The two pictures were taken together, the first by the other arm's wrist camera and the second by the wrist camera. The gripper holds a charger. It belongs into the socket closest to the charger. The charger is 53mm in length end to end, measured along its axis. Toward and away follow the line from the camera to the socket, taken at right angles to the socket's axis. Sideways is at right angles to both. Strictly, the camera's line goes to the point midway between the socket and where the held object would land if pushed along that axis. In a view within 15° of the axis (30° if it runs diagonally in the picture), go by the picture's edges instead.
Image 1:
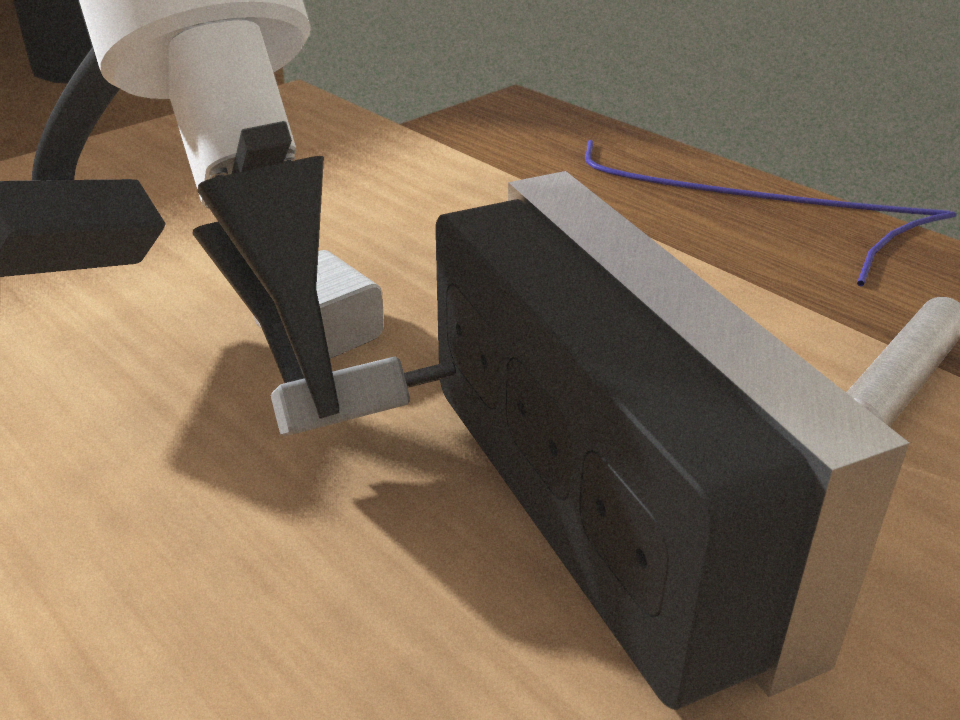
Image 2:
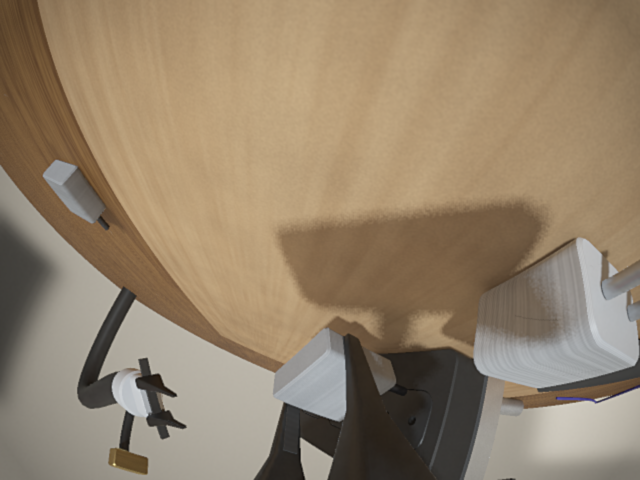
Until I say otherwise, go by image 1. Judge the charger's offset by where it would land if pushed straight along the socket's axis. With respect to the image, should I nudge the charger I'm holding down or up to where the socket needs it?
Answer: up

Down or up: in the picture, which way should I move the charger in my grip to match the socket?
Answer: up

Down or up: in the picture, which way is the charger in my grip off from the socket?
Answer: down

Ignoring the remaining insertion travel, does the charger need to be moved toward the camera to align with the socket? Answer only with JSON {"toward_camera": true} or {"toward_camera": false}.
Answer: {"toward_camera": true}

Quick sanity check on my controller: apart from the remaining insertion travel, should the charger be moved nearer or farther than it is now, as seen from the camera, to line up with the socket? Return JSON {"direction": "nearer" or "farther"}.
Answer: {"direction": "nearer"}

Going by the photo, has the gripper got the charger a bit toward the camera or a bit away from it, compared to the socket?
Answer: A bit away from the camera, 3.8 mm.

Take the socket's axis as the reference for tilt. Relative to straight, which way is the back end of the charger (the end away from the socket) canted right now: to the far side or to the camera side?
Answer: Far side

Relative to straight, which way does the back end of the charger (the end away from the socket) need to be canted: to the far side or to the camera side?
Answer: Camera side
